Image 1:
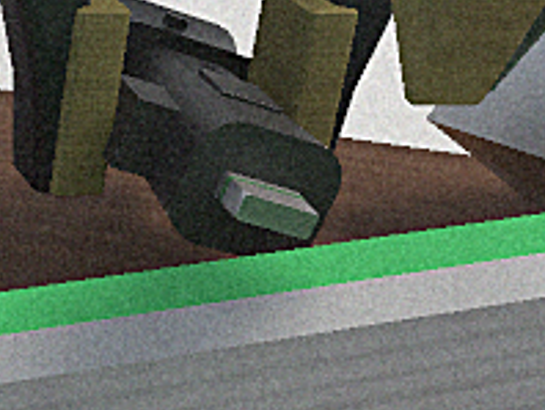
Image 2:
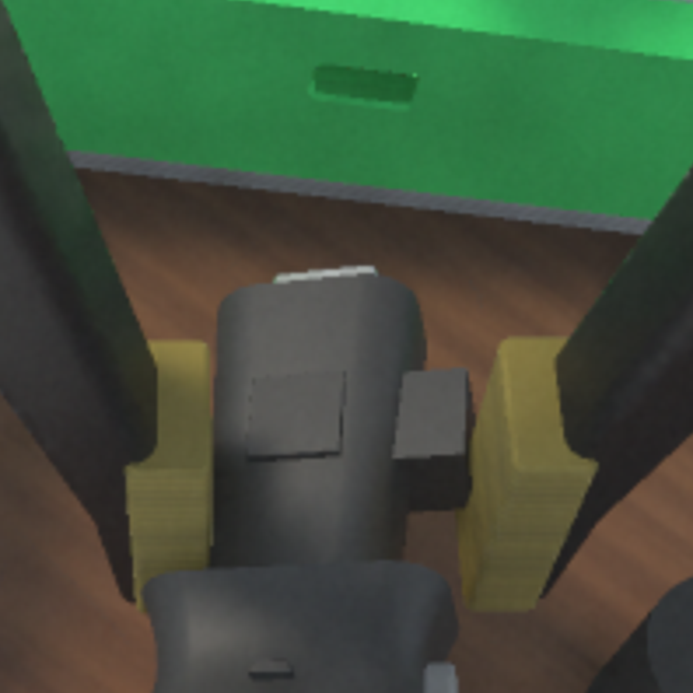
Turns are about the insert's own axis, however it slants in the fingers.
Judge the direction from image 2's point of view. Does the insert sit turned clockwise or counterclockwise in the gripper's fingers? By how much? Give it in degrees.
counterclockwise, 16°
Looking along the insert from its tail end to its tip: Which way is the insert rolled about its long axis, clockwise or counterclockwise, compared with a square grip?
counterclockwise
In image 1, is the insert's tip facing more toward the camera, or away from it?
toward
